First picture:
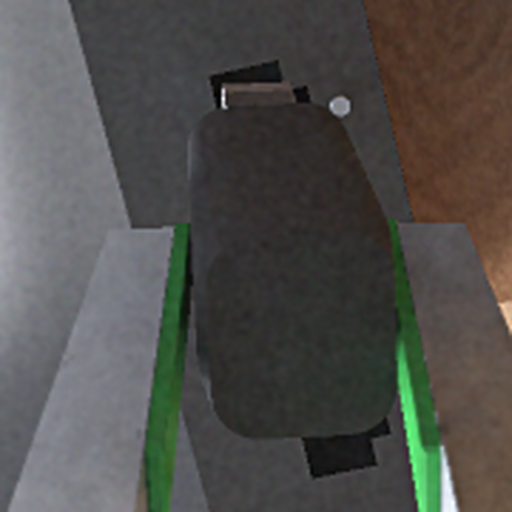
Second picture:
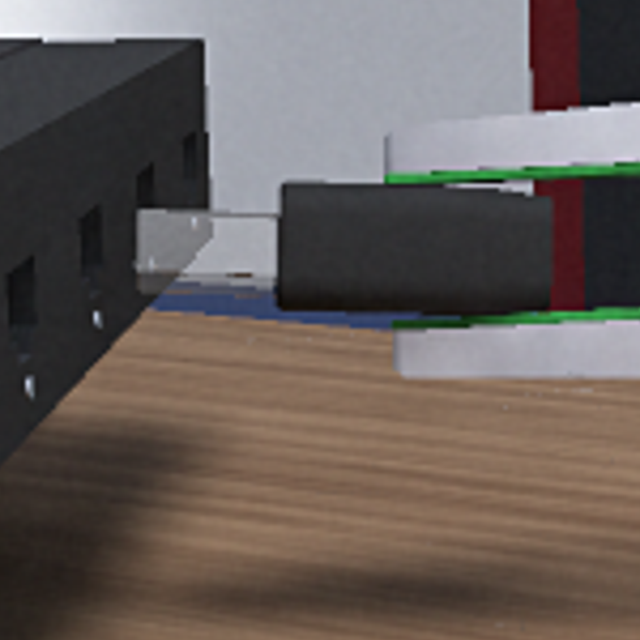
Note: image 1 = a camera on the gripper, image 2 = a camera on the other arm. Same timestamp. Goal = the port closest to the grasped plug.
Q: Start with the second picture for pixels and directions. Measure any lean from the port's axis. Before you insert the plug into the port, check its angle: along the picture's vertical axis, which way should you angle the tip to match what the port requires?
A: Down

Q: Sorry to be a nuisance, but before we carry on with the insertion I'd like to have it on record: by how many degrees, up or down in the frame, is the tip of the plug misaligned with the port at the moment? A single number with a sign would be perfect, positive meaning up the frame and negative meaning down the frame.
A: +3.3°

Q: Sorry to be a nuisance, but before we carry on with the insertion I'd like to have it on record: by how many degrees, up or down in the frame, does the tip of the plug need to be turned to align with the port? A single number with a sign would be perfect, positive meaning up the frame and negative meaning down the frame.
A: -3.3°

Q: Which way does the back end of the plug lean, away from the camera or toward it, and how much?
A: Away from the camera, 7.1 degrees.
